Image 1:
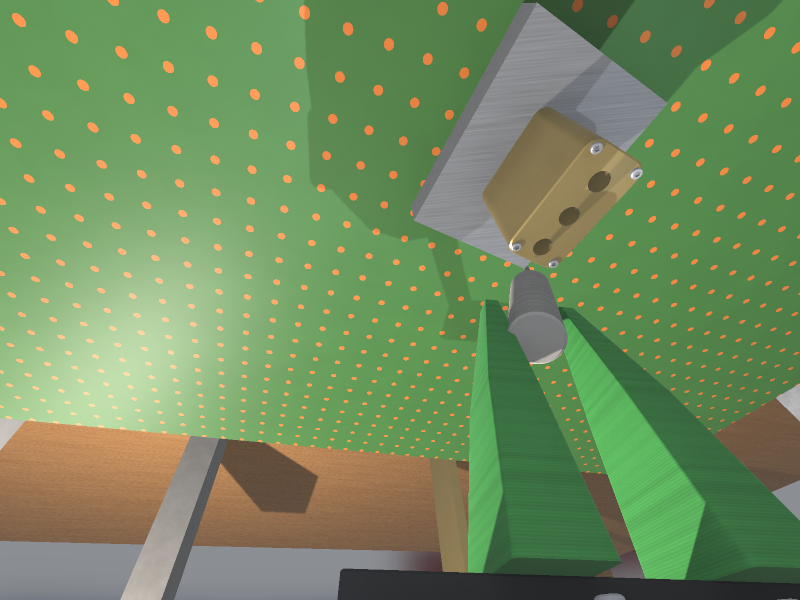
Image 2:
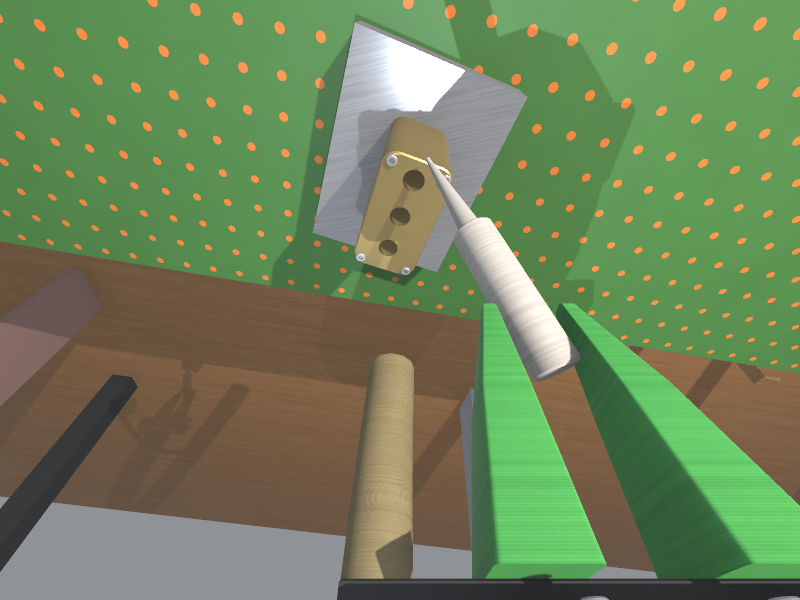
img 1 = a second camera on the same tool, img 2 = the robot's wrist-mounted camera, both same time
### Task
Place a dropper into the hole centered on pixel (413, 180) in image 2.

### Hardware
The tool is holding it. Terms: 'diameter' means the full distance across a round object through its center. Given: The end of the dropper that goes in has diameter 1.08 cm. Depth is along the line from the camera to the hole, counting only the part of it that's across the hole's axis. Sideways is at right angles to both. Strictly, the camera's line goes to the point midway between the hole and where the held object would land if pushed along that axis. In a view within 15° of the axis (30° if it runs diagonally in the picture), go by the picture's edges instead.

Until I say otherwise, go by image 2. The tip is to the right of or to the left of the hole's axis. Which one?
Right
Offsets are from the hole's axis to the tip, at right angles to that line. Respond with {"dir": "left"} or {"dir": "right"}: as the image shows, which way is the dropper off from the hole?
{"dir": "right"}
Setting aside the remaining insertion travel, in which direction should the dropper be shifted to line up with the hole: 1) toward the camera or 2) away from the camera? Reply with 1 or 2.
2
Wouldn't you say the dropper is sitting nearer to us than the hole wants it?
Yes
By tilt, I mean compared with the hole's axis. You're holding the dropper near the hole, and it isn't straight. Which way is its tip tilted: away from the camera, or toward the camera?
toward
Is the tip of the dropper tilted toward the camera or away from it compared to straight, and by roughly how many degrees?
Toward the camera, 21°
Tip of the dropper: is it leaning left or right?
Left.
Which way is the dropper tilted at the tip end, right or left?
Left
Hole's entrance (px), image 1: [542, 247]
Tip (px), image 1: [527, 268]
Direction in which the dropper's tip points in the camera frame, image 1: [0.31, -0.28, 0.91]
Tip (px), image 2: [427, 158]
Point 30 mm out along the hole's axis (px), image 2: [412, 204]
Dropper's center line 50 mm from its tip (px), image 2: [469, 227]
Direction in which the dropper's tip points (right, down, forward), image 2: [-0.36, -0.82, 0.45]
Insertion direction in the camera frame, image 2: [0.05, -0.65, 0.76]
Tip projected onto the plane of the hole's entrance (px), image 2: [427, 155]
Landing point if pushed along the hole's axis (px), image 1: [524, 263]
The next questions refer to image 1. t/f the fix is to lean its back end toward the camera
false
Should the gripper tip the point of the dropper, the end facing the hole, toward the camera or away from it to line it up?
Toward the camera
